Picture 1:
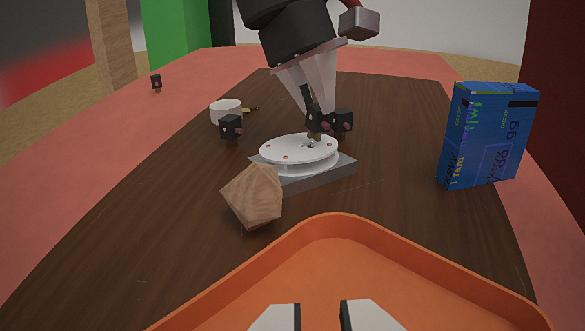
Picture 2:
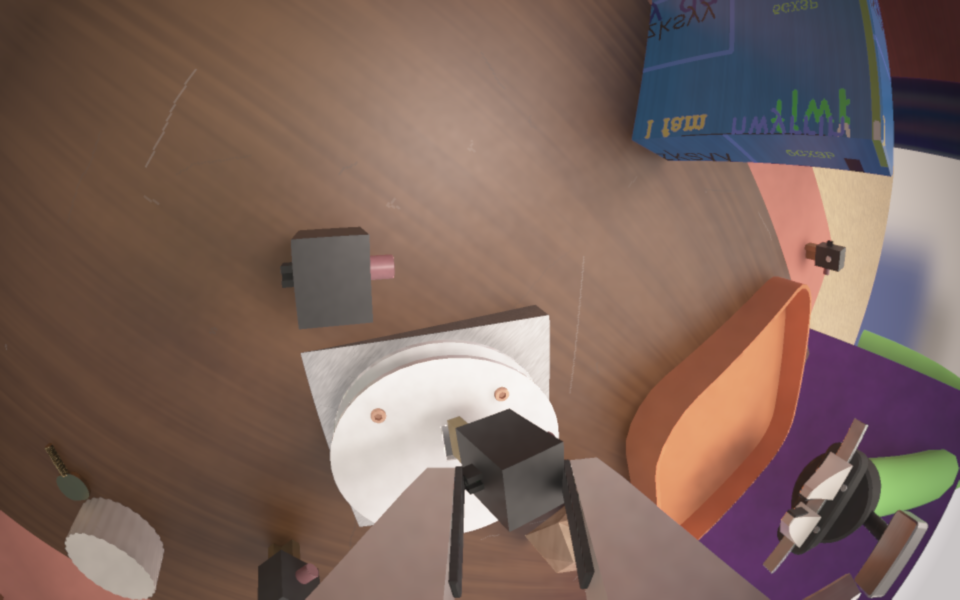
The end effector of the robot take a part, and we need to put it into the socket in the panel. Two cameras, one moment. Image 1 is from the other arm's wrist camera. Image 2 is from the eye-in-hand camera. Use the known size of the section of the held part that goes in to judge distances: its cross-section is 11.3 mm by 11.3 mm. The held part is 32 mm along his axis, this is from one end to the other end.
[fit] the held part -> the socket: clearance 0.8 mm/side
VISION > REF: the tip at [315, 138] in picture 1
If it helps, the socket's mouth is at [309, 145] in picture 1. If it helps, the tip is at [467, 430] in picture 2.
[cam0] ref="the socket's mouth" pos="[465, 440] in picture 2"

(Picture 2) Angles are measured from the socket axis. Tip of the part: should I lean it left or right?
Right.
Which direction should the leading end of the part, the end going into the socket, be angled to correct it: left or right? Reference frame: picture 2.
right
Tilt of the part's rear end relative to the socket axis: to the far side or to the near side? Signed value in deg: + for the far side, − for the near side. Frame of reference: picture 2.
-4.0
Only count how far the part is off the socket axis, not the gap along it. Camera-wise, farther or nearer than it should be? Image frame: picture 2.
Nearer
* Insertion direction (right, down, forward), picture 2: [-0.24, -0.29, 0.93]
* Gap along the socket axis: 4.4 mm
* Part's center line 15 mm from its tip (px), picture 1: [318, 124]
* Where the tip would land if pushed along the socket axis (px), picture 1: [315, 143]
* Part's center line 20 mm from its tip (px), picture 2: [506, 464]
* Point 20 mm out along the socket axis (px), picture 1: [307, 123]
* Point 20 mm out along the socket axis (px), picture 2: [482, 486]
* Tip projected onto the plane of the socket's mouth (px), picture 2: [464, 421]
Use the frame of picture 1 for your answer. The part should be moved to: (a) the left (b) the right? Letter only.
a
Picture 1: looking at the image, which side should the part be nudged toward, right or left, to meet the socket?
left
